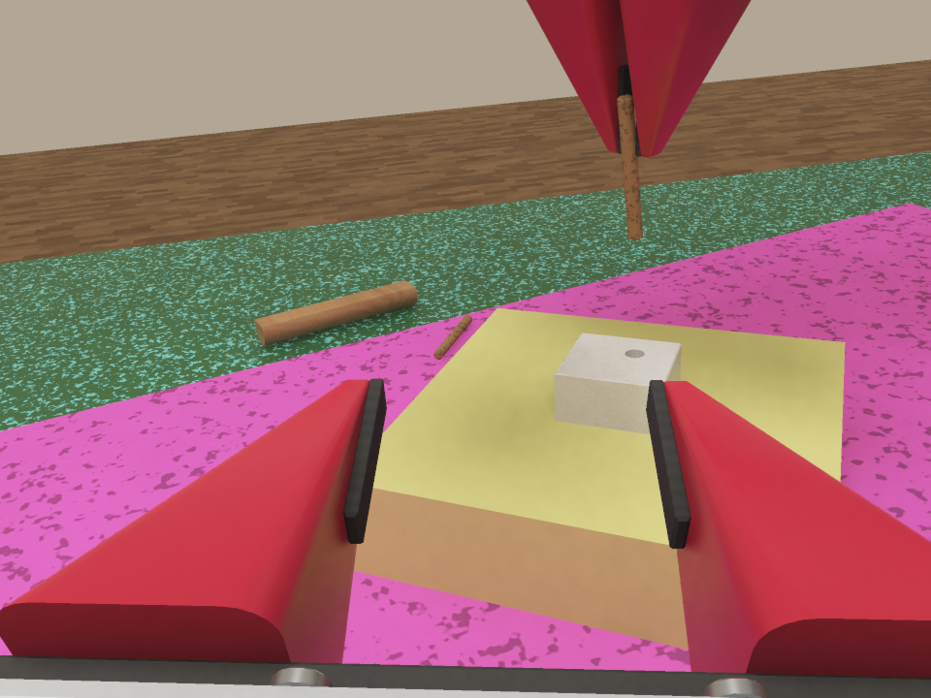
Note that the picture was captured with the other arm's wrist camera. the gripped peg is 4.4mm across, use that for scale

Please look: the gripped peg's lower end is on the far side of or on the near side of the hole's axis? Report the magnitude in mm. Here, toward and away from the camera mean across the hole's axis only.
1 mm to the near side
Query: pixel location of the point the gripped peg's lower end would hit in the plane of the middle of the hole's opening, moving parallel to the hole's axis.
[633, 354]
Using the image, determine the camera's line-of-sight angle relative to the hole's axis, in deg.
64
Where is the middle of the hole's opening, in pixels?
[634, 353]
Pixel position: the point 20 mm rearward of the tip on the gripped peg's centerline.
[630, 175]
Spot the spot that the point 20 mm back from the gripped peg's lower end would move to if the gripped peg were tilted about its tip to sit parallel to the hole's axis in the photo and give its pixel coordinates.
[636, 172]
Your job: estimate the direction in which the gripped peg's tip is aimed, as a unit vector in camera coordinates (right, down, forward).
[0.17, 0.84, 0.51]
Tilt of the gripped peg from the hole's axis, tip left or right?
right
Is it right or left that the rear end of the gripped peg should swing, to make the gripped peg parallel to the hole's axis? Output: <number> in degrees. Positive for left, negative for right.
-5
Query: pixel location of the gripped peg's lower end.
[635, 238]
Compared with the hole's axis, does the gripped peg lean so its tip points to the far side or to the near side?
far side
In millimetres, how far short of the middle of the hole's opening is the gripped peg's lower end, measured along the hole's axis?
39 mm
